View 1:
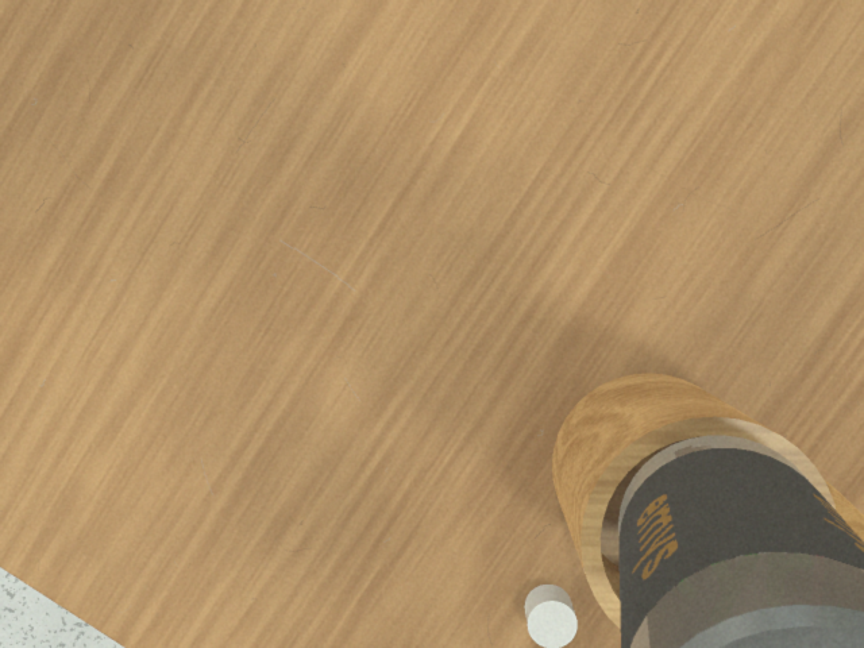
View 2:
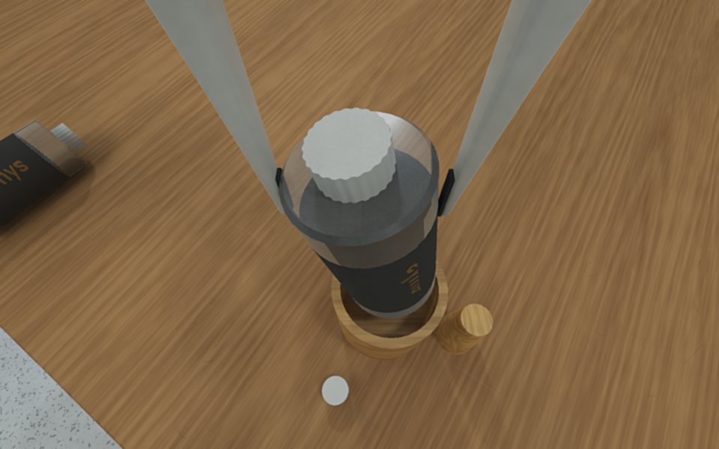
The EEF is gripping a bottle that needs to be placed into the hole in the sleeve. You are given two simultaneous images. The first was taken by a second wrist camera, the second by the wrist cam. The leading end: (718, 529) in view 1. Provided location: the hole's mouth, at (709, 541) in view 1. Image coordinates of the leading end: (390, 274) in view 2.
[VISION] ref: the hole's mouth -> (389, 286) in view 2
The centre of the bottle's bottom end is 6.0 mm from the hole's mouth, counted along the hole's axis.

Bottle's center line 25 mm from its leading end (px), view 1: (733, 567)
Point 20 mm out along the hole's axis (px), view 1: (734, 572)
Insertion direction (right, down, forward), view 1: [0.05, -0.09, 0.99]
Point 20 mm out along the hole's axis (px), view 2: (391, 276)
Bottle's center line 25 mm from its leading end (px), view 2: (385, 258)
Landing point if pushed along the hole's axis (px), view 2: (389, 277)
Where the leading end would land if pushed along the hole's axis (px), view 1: (711, 521)
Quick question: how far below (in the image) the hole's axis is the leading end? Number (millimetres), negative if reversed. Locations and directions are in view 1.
-5.7
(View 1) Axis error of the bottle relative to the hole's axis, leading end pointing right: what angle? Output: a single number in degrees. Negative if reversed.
10
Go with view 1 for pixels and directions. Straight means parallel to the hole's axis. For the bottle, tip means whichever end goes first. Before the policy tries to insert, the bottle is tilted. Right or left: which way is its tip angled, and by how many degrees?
Right, 10 degrees
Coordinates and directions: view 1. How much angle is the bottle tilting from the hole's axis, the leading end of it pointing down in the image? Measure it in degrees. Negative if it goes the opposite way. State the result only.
0
